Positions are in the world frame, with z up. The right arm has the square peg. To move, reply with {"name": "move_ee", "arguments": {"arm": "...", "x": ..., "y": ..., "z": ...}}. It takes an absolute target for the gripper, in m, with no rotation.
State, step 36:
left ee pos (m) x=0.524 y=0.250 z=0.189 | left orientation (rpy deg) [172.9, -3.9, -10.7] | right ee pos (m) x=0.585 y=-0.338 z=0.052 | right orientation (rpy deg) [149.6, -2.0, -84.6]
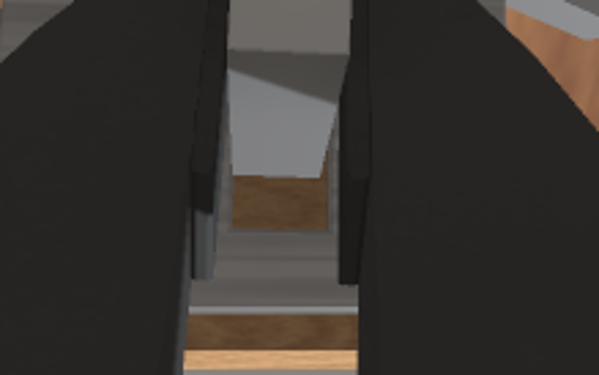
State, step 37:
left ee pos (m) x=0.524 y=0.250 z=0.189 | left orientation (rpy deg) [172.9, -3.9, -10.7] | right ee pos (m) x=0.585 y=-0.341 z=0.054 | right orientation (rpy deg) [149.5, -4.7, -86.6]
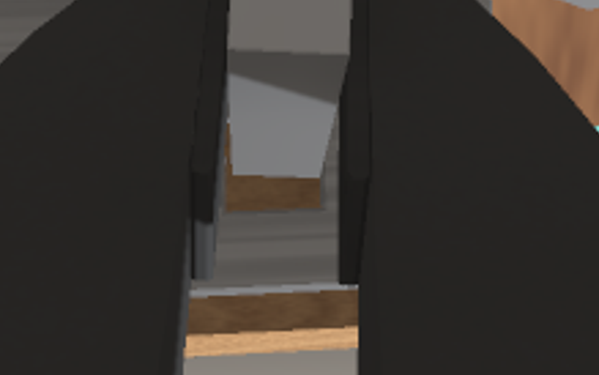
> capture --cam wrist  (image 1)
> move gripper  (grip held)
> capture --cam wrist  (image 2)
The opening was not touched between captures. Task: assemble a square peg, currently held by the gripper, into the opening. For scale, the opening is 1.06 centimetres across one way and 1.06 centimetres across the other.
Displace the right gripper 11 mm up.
{"name": "move_ee", "arguments": {"arm": "right", "x": 0.585, "y": -0.341, "z": 0.065}}
